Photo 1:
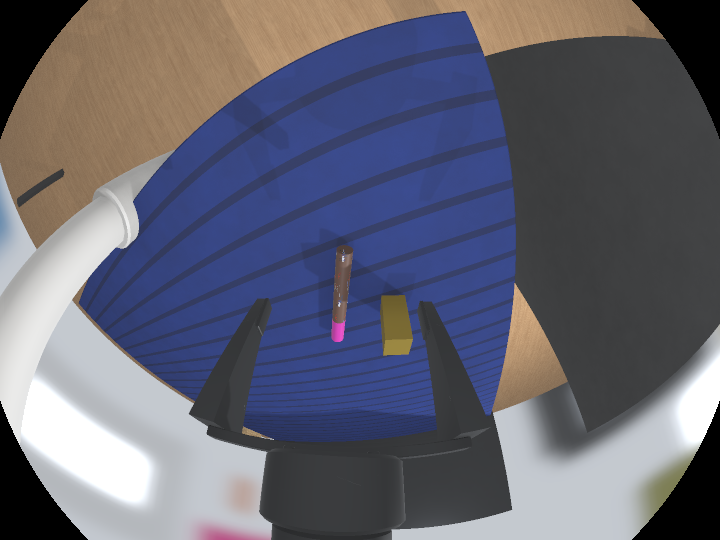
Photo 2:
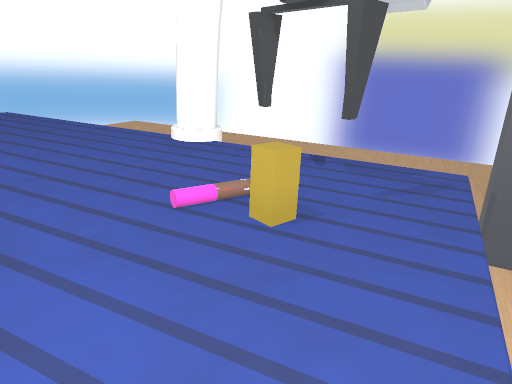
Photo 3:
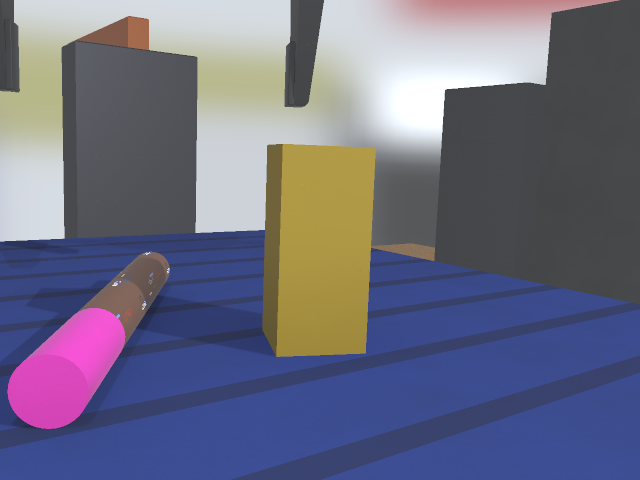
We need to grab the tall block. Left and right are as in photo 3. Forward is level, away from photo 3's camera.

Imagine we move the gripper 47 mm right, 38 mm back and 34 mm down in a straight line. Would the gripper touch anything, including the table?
No.
